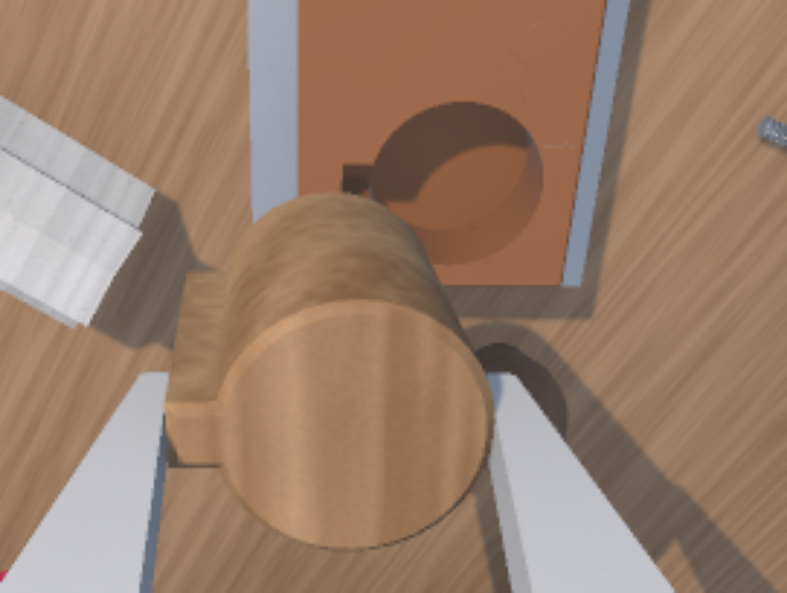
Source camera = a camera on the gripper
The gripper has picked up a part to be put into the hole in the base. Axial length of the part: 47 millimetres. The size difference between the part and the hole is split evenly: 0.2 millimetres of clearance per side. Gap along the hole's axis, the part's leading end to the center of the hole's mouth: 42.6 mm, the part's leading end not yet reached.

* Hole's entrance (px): x=456, y=187
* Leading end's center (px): x=327, y=293
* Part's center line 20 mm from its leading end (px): x=337, y=344
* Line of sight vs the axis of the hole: 24 deg
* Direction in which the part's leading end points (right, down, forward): [-0.04, -0.42, 0.91]
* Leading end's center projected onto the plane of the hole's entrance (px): x=321, y=187
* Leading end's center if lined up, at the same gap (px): x=492, y=293
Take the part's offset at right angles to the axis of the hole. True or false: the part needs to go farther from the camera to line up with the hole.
True
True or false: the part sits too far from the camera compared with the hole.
False
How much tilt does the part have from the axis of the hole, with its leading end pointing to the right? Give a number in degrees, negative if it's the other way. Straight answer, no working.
-4
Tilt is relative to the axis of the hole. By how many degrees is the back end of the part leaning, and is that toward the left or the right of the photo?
4°, toward the right.
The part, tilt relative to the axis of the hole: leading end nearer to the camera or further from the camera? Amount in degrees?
7 deg further
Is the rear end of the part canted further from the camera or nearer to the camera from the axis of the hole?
Nearer
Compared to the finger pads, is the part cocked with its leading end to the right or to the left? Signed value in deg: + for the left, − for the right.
2
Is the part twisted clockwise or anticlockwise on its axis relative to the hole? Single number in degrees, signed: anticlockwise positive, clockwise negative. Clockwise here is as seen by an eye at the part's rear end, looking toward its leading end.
0
